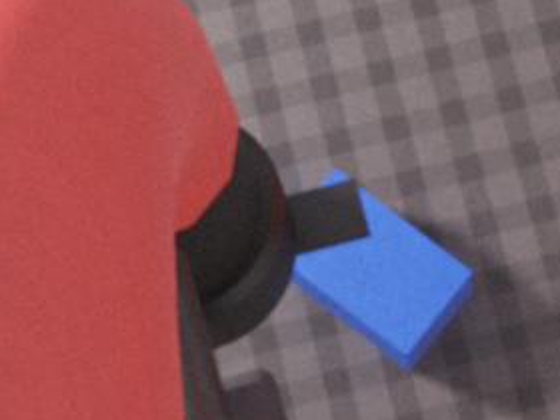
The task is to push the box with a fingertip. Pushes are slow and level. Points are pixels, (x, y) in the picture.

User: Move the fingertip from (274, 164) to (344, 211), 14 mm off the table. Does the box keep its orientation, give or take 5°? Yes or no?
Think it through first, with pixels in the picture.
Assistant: In the picture, it goes mostly right.
The center of mass is at (372, 271). Projected to the push's height, it's at (373, 275).
The push's line passes above the center of mass.
Pushing right, above the center of mass, turns it clockwise.
Answer: No
